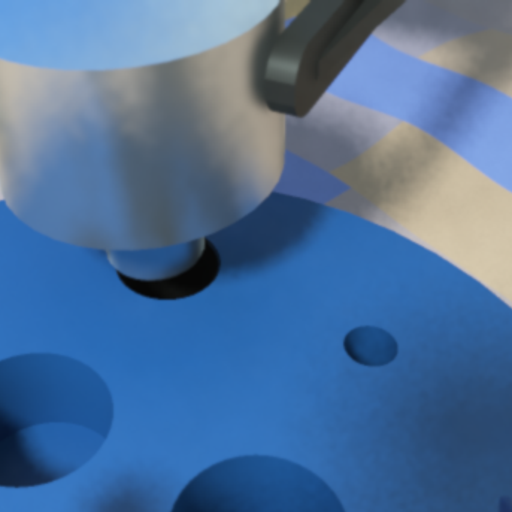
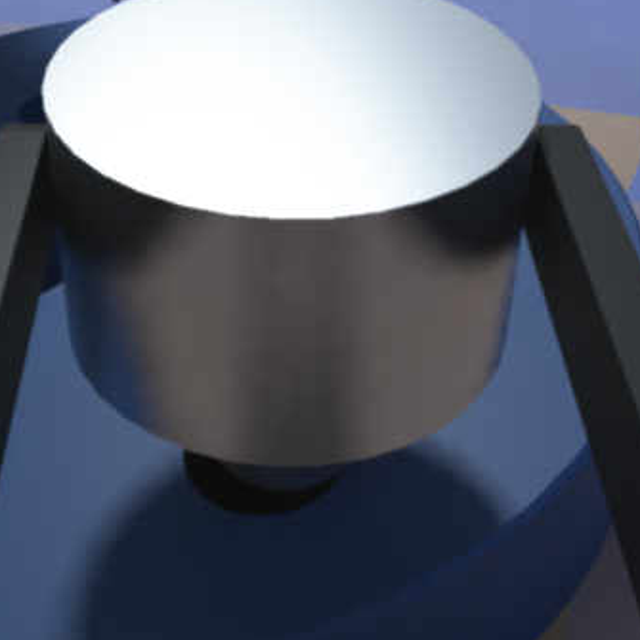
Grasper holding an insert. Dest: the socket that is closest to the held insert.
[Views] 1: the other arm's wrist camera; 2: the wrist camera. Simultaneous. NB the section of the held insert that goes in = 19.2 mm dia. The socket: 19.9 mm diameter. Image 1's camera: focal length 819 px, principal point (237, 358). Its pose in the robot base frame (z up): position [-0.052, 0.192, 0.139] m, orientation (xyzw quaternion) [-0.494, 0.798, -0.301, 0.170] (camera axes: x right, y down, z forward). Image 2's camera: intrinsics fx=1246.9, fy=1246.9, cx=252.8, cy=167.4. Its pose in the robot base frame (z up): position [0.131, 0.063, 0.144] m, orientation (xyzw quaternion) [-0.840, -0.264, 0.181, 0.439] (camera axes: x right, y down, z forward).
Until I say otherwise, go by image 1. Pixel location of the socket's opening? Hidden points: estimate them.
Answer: (168, 262)

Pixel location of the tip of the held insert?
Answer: (155, 248)

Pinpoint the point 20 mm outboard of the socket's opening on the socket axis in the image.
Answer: (164, 180)

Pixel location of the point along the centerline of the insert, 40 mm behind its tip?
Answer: (127, 55)

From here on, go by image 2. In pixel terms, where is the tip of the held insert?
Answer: (284, 434)

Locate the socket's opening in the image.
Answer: (264, 451)

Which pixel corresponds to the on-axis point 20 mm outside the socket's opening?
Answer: (253, 330)

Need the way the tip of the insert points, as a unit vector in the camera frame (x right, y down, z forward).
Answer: [0.00, 0.84, 0.55]

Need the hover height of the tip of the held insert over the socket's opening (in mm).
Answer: 2.6 mm

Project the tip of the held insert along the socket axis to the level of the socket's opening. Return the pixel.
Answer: (285, 449)

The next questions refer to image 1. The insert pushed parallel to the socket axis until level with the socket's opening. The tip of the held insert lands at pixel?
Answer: (156, 258)

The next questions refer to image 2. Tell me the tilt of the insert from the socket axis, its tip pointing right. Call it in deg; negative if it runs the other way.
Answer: -4

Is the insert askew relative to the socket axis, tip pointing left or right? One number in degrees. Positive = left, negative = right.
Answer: 4

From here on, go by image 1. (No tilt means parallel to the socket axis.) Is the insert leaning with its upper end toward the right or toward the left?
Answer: Its upper end is leaning toward the left.
